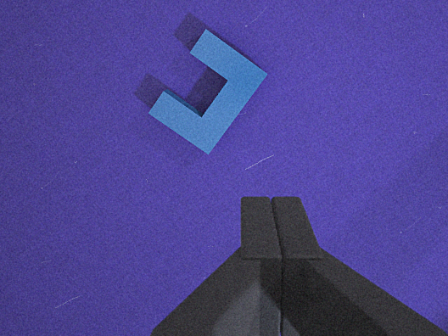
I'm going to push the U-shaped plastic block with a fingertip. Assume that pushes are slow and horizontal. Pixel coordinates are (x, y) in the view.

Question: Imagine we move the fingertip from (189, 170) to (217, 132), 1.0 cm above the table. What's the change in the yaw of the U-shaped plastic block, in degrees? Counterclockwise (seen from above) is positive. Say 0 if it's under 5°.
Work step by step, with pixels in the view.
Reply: In the view, it goes mostly up.
The center of mass is at (212, 95).
The push's line passes right of the center of mass.
Pushing up, right of the center of mass, turns it counterclockwise.
Answer: 17
